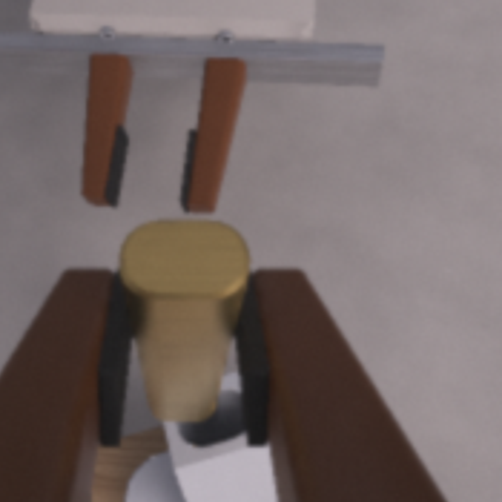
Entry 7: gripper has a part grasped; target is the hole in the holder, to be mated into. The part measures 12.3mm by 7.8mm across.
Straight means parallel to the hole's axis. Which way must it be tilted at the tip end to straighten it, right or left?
right
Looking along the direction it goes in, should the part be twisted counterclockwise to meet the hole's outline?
Yes.
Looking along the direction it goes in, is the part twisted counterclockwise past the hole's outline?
No.
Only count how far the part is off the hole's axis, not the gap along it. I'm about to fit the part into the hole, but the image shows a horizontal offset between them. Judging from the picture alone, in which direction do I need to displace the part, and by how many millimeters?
Right, 4.8 mm.
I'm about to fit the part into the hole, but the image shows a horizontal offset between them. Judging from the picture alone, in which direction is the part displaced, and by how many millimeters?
Left, 4.8 mm.
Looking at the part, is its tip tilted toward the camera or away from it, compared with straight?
away
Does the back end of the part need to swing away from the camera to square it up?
Yes
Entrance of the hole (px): [213, 416]
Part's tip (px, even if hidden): [182, 399]
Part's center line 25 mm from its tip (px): [182, 369]
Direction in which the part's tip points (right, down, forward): [0.00, 0.50, 0.86]
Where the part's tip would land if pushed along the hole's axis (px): [186, 414]
